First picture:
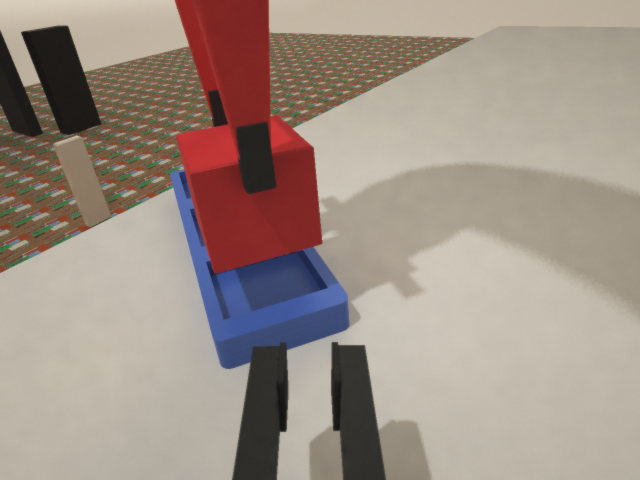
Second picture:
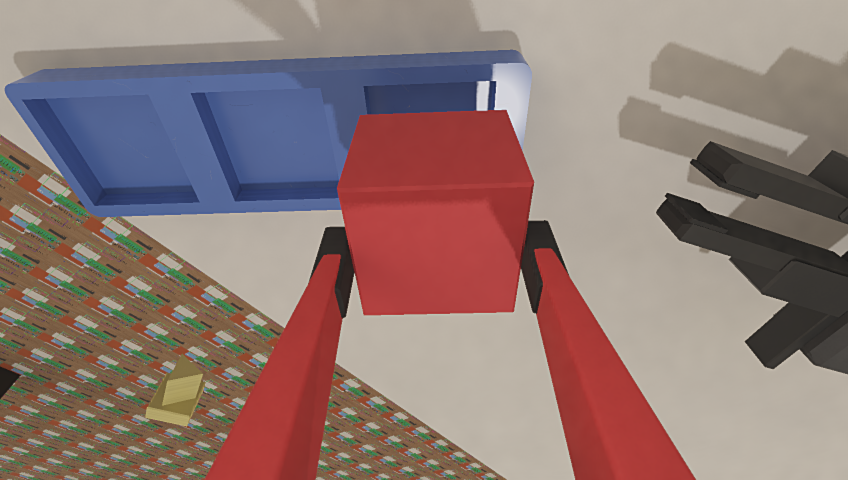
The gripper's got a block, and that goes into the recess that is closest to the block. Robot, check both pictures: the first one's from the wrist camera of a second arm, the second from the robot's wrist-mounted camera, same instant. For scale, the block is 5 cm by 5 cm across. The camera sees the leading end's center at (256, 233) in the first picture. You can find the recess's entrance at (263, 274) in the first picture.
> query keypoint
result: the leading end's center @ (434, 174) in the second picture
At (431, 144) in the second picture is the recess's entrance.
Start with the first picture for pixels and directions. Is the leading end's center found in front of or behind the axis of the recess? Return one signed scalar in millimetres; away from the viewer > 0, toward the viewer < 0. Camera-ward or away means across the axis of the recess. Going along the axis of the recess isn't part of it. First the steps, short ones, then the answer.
The first picture: leading end at (256, 233), recess at (263, 274)
The second picture: leading end at (434, 174), recess at (431, 144)
Let g be the gap along the axis, d the offset away from the first picture's camera, and s the offset to the right in the first picture
s ≈ 0.1 mm
In the first picture it looks 20.0 mm out along the axis: 0.81 g + 0.58 d = 20.0
In the second picture it looks 0.9 mm across the axis (right is positive): -0.99 d + 0.15 s = 0.9
Solving: g = 25.3 mm, d = -0.9 mm
=> -0.9
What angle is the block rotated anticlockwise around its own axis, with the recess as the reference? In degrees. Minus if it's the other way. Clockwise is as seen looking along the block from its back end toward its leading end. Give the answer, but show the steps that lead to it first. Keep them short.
Across its leading end, its midline runs from (207, 246) to (303, 221)
Matched to the recess, that would run from (207, 246) to (303, 221)
So it's rolled about 0°
=> 0
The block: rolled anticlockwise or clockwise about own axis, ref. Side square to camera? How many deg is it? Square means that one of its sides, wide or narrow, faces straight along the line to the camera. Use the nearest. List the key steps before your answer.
Across its leading end, its midline runs from (207, 246) to (303, 221)
Square to the camera, that would run from (206, 242) to (305, 225)
So it's rolled about 9° anticlockwise
=> 9° anticlockwise
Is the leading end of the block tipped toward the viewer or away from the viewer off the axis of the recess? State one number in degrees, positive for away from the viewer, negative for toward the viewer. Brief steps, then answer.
If it were straight, the block would be seen about 60° from end-on
It's seen about 60° from end-on
Its back end leans 60 - 60 = 0°
=> 0
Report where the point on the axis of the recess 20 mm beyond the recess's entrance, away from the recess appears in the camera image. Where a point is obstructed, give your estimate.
(257, 241)
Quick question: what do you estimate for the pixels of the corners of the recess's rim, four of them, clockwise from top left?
(205, 261), (295, 238), (328, 287), (223, 319)
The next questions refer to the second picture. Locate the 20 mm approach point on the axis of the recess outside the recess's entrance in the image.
(432, 168)
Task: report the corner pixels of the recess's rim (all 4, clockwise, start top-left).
(363, 86), (496, 80), (488, 193), (378, 196)
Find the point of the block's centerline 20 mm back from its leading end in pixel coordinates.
(435, 204)
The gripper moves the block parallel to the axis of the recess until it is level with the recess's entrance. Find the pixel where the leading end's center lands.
(433, 144)
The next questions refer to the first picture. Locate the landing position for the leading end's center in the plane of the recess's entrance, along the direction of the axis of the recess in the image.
(264, 275)
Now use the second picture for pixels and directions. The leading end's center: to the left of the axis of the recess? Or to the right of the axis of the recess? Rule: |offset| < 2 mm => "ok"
ok
